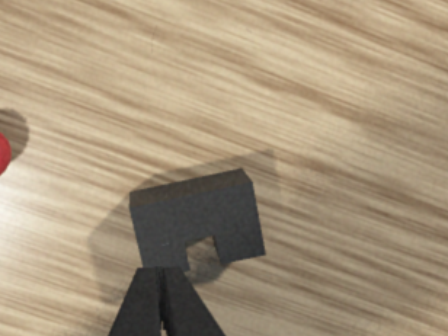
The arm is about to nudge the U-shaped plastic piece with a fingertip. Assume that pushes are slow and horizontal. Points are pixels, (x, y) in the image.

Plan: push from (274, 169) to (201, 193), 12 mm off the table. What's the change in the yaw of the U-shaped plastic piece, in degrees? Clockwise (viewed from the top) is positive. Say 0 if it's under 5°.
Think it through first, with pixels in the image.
In the image, it goes mostly left.
The center of mass is at (194, 219).
The push's line passes above the center of mass.
Pushing left, above the center of mass, turns it counterclockwise.
Answer: -19
